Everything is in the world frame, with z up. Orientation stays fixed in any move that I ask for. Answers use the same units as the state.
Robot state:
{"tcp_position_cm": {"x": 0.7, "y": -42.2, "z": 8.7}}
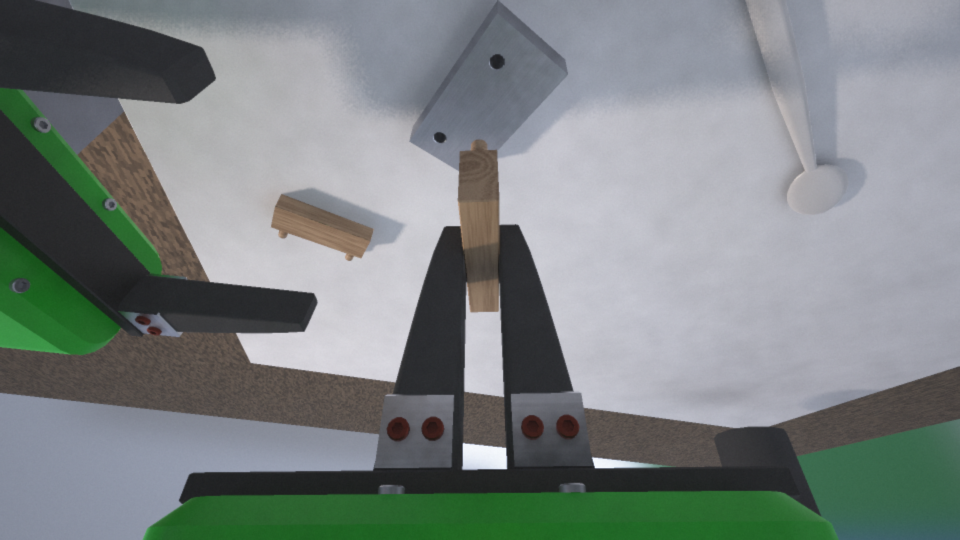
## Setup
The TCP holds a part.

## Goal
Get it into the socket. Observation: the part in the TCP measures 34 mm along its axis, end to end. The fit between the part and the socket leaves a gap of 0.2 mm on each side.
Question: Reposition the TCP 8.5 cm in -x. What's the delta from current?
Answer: {"x": -8.5, "y": 0.0, "z": 0.0}

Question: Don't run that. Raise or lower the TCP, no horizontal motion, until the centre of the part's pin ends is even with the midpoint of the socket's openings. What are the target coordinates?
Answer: {"x": 0.7, "y": -42.2, "z": 3.4}
